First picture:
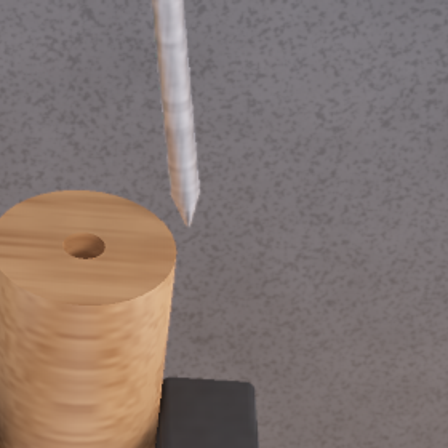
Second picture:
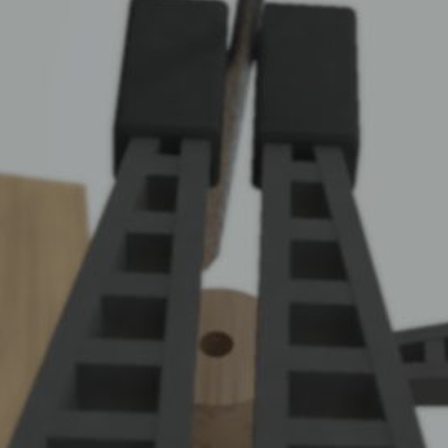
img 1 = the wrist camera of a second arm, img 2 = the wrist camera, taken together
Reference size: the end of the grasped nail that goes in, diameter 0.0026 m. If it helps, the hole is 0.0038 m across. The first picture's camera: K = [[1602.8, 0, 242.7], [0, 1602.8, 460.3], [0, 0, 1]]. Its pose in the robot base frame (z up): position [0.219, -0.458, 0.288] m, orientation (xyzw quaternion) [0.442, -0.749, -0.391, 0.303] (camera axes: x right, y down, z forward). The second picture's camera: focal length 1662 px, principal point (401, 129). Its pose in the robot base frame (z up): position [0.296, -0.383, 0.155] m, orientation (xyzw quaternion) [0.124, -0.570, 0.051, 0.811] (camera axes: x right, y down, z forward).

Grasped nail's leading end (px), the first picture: (188, 225)
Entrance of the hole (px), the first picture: (84, 245)
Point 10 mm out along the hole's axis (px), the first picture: (89, 151)
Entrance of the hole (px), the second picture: (216, 344)
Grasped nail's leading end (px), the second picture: (205, 269)
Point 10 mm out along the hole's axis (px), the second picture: (219, 281)
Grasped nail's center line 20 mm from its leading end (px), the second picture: (223, 163)
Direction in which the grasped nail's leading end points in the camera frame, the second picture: [-0.18, 0.61, 0.77]
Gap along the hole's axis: 1.8 mm
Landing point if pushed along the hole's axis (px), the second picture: (205, 281)
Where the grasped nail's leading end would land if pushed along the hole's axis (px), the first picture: (186, 241)
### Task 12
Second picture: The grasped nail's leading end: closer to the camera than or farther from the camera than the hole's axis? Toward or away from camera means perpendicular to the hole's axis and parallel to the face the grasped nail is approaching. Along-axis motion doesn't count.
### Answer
Farther
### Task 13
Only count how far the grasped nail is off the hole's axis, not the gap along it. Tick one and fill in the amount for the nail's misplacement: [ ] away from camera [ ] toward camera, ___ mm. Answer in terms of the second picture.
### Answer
Away from camera, 9.1 mm
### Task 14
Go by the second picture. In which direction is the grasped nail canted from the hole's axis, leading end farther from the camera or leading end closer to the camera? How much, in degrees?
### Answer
9.5° farther
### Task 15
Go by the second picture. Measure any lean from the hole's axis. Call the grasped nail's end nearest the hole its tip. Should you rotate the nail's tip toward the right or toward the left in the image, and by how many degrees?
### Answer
Toward the right, 4.1°
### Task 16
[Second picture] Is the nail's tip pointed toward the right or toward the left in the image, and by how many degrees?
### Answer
Toward the left, 4.1°
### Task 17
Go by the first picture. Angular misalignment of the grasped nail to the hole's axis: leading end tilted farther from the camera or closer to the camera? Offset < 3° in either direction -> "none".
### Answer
Farther
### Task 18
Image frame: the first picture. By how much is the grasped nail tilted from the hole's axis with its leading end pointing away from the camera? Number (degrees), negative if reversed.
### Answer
4.7
